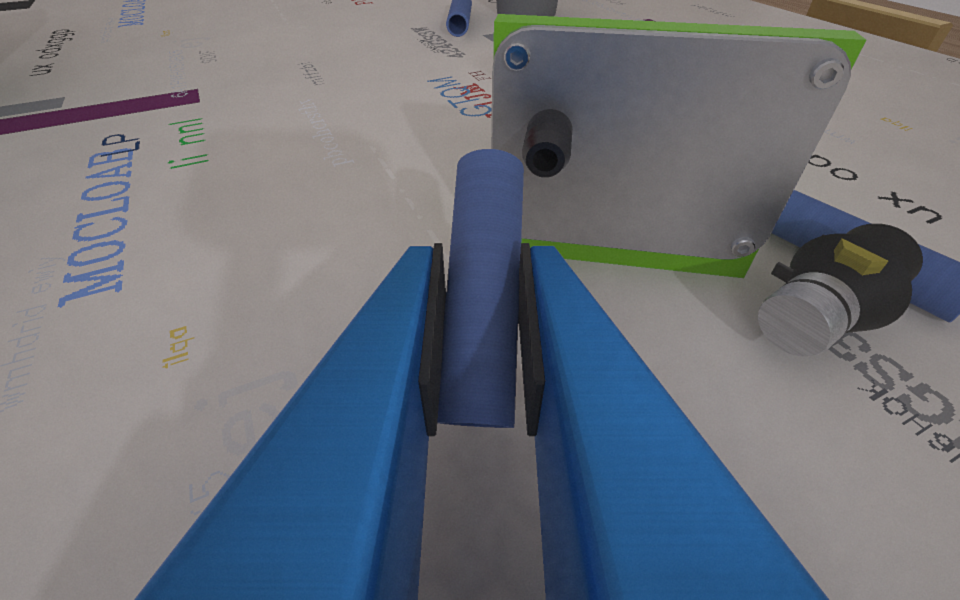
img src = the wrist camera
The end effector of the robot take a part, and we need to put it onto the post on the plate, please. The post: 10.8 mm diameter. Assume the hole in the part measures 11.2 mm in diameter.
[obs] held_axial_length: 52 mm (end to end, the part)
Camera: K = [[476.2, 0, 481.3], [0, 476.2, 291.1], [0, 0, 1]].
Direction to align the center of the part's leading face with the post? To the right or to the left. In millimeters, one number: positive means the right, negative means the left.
10.9

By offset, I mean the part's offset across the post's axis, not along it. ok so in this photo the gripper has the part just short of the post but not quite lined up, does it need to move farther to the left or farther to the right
farther to the right

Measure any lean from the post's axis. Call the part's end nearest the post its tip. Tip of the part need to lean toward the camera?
No

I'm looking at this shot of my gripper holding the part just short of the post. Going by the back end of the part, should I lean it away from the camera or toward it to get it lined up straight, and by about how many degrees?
Toward the camera, 27°

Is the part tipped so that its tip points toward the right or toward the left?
Its tip points toward the left.

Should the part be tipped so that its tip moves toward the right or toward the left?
Its tip should move toward the right.
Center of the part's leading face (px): x=490, y=167
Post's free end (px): x=545, y=160
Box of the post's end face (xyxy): [525, 141, 564, 177]
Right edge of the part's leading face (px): x=523, y=170
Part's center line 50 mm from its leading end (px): x=475, y=415
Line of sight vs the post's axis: 28 degrees
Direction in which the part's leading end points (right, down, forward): [0.06, -0.95, 0.31]
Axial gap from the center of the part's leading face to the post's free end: 6.0 mm
